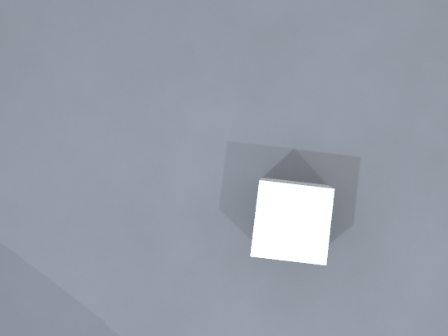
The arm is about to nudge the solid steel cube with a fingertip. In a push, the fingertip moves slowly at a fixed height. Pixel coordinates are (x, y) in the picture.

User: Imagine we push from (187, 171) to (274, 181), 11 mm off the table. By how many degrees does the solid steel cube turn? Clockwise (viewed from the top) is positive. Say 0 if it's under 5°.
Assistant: 22

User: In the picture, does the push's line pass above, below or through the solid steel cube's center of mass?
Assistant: Above it

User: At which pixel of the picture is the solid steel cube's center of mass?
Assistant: (291, 218)
